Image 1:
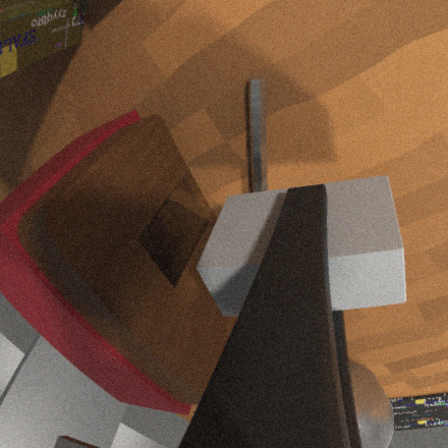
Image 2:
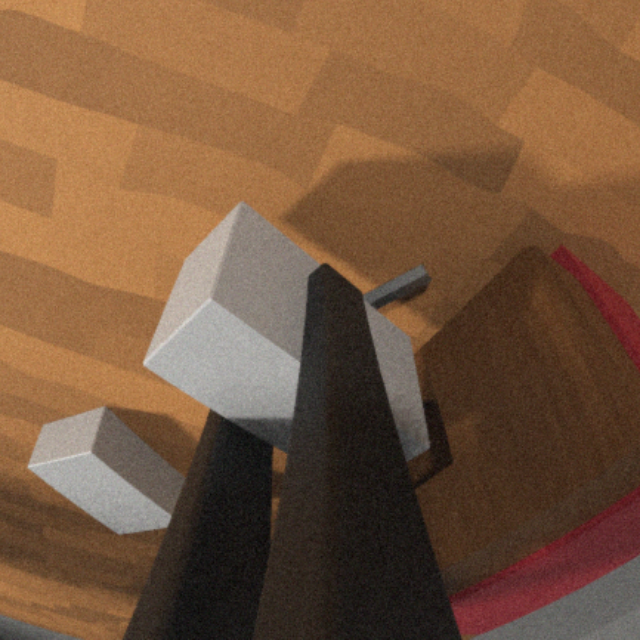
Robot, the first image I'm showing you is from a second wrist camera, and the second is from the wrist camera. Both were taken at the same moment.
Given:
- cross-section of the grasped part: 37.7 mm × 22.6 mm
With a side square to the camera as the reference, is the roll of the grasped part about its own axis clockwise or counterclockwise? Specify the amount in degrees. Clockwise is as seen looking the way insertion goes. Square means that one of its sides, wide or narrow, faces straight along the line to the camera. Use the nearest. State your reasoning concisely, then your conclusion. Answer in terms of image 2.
Across its leading end, its midline runs from (354, 430) to (419, 388)
Square to the camera, that would run from (361, 445) to (409, 375)
So it's rolled about 35° clockwise
Answer: 35 deg clockwise
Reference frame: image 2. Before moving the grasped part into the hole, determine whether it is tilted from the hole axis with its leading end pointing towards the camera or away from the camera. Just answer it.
away
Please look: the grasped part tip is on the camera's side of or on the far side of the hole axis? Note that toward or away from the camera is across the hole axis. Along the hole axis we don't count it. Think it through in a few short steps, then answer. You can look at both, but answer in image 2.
Image 2: leading end at (385, 410), hole at (410, 428)
Image 1: leading end at (223, 253), hole at (178, 228)
Let g be the gap along the axis, d the offset away from image 2's camera, and s the offset downward in image 2
s ≈ -2.0 mm
In image 2 it looks 7.6 mm out along the axis: 0.79 g + 0.62 d + 0.01 s = 7.6
In image 1 it looks 11.3 mm across the axis (down is positive): -0.96 d - 0.27 s = 11.3
Solving: g = 18.4 mm, d = -11.2 mm
Answer: camera's side
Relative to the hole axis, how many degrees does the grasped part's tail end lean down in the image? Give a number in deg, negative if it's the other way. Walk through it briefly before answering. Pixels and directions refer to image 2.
Leading end at (385, 410)
50 mm back along its center line: (227, 299)
If it were straight, that would be at (207, 329)
The difference has a component of 35.7 px up in the image
At about 4.67 px/mm, that's 35.7 / 4.67 = 7.6 mm
Its tail end leans asin(7.6 / 50) = 9° that way, so its leading end points down in the image
Answer: -9
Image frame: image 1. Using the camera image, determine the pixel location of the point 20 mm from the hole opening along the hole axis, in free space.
(221, 220)
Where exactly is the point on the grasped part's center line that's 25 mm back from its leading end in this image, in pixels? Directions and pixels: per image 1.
(293, 247)
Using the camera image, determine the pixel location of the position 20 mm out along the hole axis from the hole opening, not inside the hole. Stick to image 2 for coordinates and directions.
(356, 406)
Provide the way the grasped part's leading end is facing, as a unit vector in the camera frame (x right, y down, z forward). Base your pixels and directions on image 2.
[0.72, 0.60, 0.34]
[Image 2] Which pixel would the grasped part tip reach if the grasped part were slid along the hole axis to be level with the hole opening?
(437, 431)
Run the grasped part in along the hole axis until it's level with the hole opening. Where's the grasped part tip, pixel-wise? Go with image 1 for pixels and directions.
(183, 259)
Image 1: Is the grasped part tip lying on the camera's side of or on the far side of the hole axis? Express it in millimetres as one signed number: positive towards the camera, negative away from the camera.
0.5
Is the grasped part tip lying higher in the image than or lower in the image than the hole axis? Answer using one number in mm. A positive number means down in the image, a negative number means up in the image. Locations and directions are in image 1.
11.3
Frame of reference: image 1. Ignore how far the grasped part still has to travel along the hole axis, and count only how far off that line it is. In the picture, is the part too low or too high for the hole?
It's too low in the picture.
